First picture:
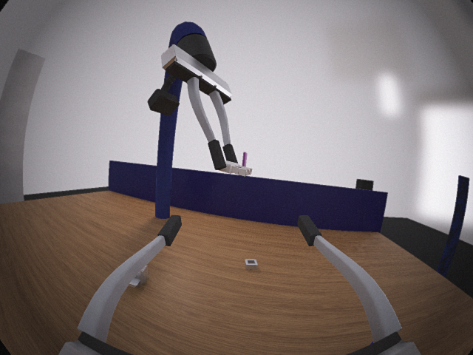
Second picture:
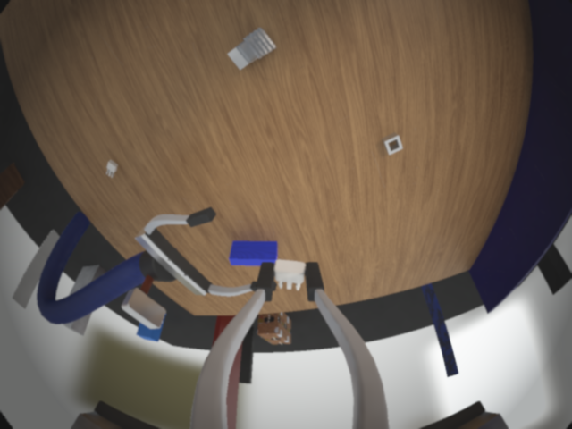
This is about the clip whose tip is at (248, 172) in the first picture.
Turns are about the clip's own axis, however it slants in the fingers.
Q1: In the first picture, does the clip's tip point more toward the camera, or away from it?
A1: toward

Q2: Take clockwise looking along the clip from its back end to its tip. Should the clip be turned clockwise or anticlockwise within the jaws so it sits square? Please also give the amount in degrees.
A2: anticlockwise, 7°

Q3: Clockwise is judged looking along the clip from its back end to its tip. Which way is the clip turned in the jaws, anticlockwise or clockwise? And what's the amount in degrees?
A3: clockwise, 7°

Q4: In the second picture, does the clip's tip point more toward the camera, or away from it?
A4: away
